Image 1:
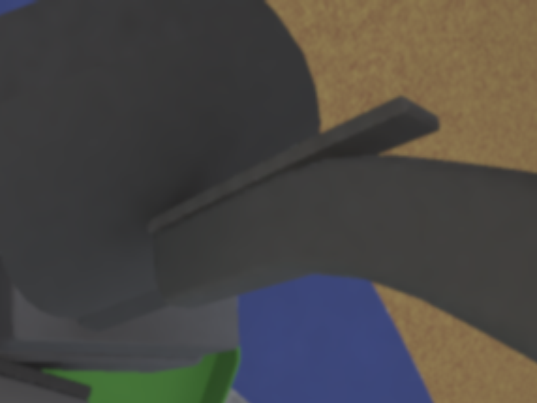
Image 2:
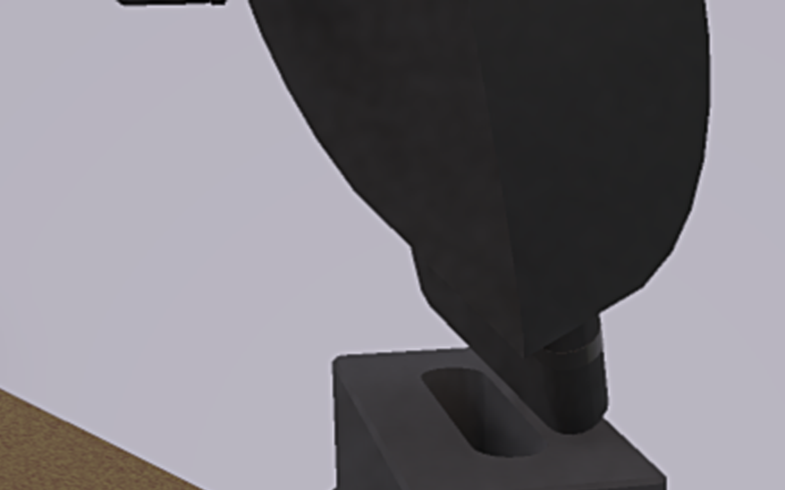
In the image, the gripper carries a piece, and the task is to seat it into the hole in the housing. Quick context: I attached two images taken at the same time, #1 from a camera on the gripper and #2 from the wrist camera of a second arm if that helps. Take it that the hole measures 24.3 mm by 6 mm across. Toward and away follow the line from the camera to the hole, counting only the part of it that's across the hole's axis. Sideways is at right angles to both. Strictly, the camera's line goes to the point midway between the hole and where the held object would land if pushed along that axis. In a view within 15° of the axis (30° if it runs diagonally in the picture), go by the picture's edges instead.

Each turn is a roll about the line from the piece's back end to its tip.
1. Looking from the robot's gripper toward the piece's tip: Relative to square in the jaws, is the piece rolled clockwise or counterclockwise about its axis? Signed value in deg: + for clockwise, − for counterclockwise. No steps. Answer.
-20

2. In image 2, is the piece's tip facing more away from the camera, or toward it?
away

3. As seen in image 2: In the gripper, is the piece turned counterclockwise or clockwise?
counterclockwise
